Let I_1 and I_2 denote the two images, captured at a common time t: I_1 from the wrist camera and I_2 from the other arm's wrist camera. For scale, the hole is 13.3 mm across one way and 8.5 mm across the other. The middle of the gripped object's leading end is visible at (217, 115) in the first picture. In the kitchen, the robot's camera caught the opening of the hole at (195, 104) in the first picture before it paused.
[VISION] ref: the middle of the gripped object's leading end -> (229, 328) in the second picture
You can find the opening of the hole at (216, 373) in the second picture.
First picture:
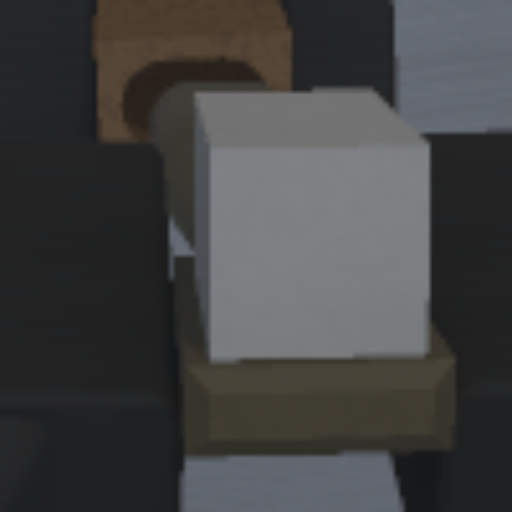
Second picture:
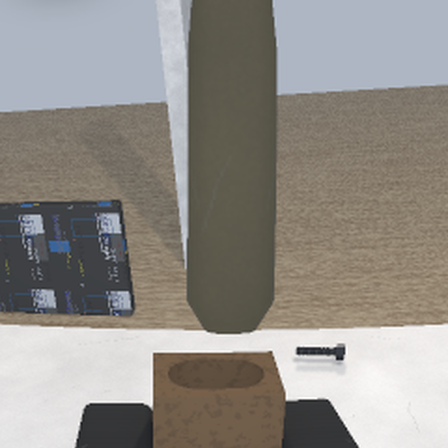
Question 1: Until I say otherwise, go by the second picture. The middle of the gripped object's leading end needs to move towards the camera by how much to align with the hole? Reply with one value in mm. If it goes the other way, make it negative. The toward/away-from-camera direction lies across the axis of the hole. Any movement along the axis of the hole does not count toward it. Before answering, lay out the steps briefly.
The second picture: leading end at (229, 328), hole at (216, 373)
The first picture: leading end at (217, 115), hole at (195, 104)
Let g be the gap along the axis, d the offset away from the second picture's camera, and s the offset to the right in the second picture
s ≈ 1.6 mm
In the second picture it looks 6.1 mm out along the axis: 0.88 g + 0.48 d = 6.1
In the first picture it looks 1.3 mm out along the axis: 0.26 g - 0.94 d + 0.21 s = 1.3
Solving: g = 6.5 mm, d = 0.8 mm
Final answer: 0.8

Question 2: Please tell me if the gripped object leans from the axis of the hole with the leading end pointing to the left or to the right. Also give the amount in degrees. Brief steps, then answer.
Leading end at (229, 328)
30 mm back along its center line: (232, 106)
If it were straight, that would be at (236, 109)
The difference has a component of 3.8 px to the left
At about 7.83 px/mm, that's 3.8 / 7.83 = 0.5 mm
Its rear end leans asin(0.5 / 30) = 1° that way, so its leading end points to the right
Final answer: Right, 1°

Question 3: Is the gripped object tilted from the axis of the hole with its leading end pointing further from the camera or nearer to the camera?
Nearer

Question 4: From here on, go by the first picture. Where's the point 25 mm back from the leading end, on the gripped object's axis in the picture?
(231, 156)

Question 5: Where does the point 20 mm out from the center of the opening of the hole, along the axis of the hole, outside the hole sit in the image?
(205, 166)

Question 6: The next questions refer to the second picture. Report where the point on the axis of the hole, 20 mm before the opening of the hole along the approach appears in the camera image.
(220, 237)

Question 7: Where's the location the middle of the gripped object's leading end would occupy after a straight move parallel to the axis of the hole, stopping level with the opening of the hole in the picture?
(228, 371)

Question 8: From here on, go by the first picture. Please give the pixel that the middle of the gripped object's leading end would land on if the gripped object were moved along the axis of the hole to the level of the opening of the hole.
(214, 97)

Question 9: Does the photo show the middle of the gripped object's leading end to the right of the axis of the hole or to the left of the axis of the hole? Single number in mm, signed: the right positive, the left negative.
1.7

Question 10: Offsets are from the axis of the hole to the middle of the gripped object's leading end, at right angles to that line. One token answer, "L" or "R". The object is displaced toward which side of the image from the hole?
R
